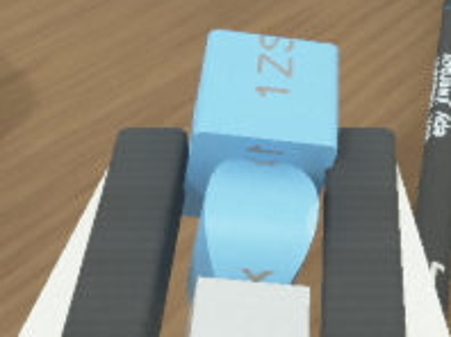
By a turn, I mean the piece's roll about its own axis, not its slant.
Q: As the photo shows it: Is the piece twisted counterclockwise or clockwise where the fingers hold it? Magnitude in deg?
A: 12° clockwise
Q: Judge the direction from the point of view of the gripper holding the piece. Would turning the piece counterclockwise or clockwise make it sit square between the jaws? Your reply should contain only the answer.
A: counterclockwise
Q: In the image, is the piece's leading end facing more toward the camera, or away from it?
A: away
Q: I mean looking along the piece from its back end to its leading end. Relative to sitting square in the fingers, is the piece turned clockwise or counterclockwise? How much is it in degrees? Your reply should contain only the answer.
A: 12° clockwise
